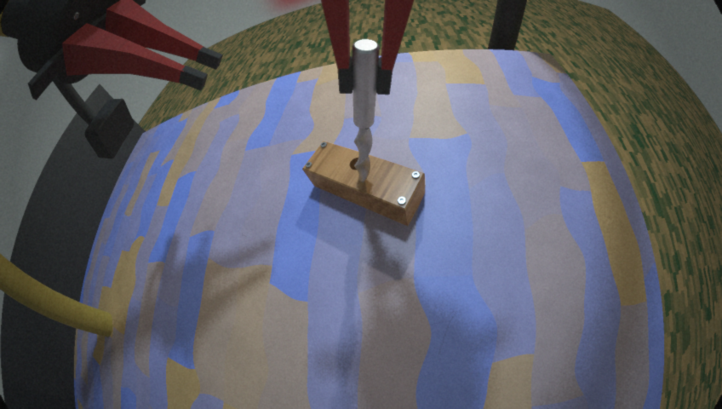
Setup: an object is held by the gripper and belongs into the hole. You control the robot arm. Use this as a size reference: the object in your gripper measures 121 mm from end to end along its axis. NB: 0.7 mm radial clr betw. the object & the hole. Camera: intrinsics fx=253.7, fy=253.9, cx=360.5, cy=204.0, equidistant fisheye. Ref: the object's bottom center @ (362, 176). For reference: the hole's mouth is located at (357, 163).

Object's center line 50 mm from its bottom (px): (363, 138)
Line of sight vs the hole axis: 40 degrees
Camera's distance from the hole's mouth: 22.1 cm
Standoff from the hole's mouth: 1.0 mm
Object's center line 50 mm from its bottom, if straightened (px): (345, 135)
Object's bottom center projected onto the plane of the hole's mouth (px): (362, 177)
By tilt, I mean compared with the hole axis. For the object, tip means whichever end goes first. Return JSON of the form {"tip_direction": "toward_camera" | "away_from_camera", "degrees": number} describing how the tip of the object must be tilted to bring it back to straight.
{"tip_direction": "toward_camera", "degrees": 9}
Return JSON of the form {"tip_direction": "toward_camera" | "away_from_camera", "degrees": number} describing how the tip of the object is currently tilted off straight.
{"tip_direction": "away_from_camera", "degrees": 9}
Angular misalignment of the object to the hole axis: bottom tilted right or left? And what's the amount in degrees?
Left, 11 degrees
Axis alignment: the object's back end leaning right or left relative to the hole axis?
Right
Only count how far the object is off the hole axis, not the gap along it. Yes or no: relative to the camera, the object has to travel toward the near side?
No
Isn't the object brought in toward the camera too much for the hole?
Yes
